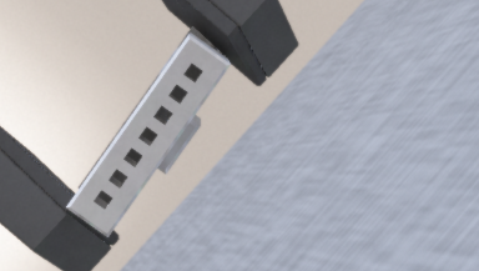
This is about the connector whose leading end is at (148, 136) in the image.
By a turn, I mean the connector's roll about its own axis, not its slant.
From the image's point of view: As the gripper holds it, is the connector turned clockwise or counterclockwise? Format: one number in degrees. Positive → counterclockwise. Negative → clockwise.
7.6
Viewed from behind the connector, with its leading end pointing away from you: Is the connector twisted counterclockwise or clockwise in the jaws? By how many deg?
7.6° clockwise
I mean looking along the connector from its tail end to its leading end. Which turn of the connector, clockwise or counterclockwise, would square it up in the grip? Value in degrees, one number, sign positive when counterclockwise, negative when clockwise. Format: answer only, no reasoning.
7.6
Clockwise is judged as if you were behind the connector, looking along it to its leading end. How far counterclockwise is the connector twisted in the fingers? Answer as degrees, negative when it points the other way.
-7.6
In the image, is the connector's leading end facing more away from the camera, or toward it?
Toward
